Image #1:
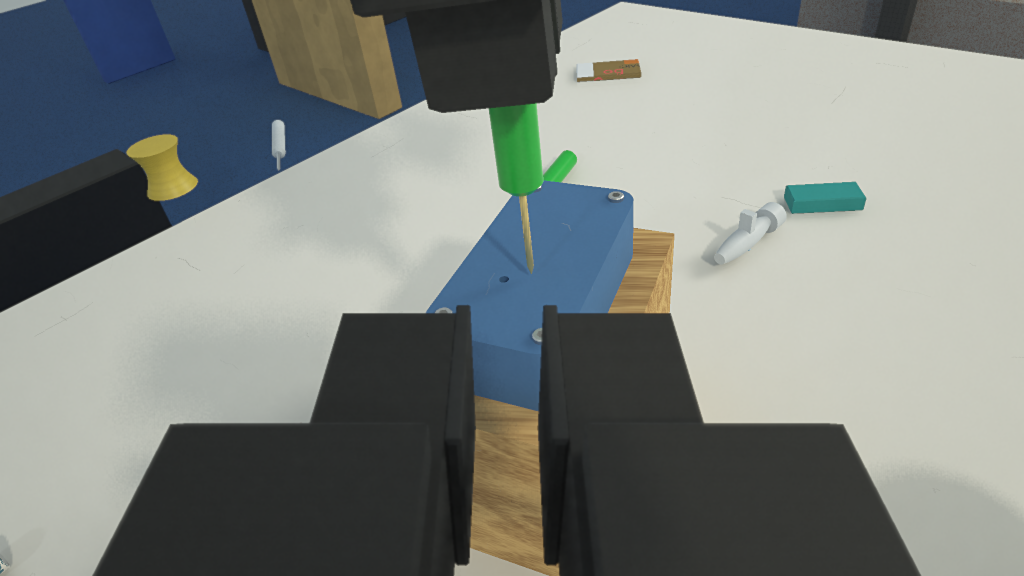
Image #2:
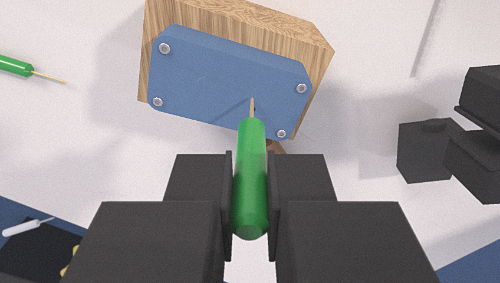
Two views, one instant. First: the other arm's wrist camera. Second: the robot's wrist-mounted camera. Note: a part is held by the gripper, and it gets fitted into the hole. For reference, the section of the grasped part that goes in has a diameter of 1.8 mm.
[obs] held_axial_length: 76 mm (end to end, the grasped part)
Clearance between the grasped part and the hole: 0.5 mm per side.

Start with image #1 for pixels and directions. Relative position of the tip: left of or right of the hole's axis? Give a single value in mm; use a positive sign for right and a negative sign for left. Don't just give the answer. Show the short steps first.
Tip at (531, 273), hole at (503, 279)
Gap along the axis ≈ 1.4 mm
Pushed straight in, it lands at (531, 278)
Its miss has a component of 27.9 px right
Scale that way ≈ 3.78 px/mm
Offset = 27.9 / 3.78 = 7.4 mm
So: +7.4
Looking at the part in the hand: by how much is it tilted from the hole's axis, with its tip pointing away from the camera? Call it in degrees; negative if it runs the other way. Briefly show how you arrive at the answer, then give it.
If it were straight, the part would be seen about 52° from end-on
It's seen about 53° from end-on
Its back end leans 53 - 52 = 1° away from the camera, so its tip points towards the camera
So: -1
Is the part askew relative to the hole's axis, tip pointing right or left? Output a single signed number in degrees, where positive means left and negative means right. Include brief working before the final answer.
Tip at (531, 273)
30 mm back along its center line: (520, 172)
If it were straight, that would be at (520, 173)
The difference has a component of 0.5 px left
At about 4.27 px/mm, that's 0.5 / 4.27 = 0.1 mm
Its back end leans asin(0.1 / 30) = 0° that way
So: 0
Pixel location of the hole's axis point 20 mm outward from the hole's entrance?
(494, 216)
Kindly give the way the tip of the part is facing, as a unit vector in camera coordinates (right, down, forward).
[0.11, 0.78, 0.61]
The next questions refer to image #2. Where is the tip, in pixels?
(252, 97)
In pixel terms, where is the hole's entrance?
(252, 109)
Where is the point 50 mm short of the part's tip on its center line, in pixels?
(250, 166)
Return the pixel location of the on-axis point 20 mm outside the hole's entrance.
(253, 131)
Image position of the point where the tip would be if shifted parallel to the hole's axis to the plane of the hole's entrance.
(252, 95)
